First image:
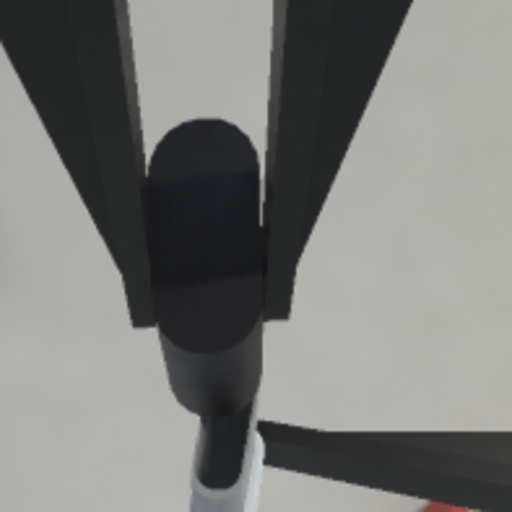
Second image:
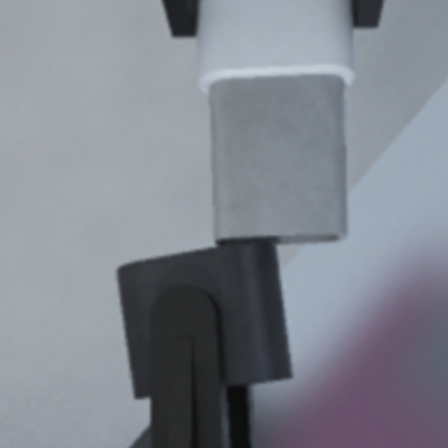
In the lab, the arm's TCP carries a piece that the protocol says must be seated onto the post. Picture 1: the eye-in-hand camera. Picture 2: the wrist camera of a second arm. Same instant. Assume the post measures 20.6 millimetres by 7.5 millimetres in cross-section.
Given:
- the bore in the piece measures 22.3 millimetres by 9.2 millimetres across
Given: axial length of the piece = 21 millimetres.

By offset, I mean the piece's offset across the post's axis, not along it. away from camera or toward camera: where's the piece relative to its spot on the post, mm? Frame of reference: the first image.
away from camera, 14.2 mm

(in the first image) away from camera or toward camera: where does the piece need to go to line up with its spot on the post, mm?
toward camera, 14.2 mm

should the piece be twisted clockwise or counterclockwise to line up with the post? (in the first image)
clockwise

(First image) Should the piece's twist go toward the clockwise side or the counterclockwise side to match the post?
clockwise

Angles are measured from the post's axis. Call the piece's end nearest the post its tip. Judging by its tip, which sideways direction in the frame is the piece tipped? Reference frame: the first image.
Right

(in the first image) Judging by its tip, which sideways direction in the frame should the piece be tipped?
Left

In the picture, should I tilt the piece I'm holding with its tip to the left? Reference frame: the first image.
Yes

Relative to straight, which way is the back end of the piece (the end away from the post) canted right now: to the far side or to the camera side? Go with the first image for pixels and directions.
Camera side

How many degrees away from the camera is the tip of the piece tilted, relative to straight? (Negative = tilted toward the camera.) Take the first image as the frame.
5°

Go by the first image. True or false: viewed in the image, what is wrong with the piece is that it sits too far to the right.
False

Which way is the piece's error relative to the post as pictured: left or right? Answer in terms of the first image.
Left

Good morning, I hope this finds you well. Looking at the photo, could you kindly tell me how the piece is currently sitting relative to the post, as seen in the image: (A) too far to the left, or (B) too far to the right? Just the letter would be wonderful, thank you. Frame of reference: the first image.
A
